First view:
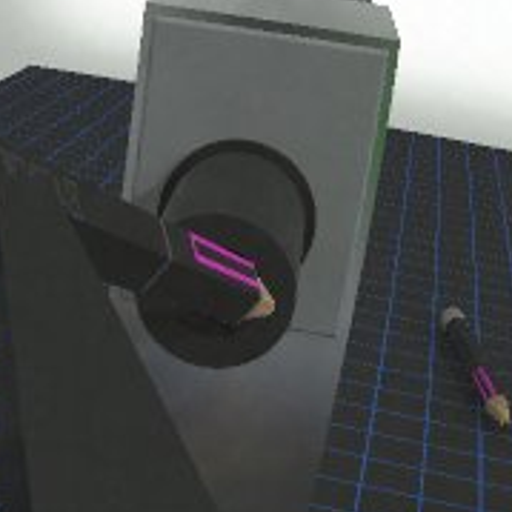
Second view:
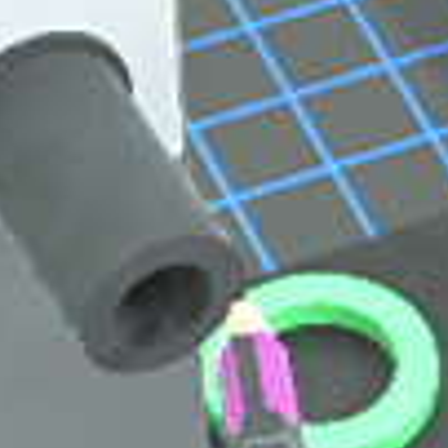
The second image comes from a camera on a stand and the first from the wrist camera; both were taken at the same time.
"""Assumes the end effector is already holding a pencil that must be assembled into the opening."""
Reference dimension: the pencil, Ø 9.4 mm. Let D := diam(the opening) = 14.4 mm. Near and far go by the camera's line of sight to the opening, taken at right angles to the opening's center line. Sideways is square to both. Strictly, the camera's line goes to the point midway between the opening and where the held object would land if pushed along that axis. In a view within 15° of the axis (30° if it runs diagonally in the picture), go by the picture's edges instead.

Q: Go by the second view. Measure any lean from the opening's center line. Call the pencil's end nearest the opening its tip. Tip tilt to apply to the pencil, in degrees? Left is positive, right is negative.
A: +10°
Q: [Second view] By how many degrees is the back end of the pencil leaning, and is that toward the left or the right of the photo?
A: 10°, toward the left.
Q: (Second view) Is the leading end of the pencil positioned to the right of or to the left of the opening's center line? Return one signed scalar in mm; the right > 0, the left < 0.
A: 8.9
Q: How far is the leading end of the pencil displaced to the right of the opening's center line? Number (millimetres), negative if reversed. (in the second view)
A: 8.9
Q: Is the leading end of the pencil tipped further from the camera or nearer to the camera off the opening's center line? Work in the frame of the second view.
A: Further
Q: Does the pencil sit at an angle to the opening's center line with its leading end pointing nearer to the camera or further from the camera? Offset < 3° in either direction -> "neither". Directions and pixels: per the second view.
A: Further
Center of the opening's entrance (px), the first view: (214, 292)
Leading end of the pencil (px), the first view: (276, 310)
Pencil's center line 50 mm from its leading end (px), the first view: (135, 251)
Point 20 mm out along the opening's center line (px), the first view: (199, 343)
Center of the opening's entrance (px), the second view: (163, 305)
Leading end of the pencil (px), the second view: (239, 294)
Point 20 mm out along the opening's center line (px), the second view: (232, 407)
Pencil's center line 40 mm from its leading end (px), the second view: (263, 430)
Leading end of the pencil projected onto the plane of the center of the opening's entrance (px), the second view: (227, 278)
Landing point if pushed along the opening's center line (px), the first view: (277, 302)
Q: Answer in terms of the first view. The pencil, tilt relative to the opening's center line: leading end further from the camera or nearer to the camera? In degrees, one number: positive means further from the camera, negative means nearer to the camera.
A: 24
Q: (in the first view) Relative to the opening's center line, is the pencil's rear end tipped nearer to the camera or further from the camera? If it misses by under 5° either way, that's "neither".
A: Nearer
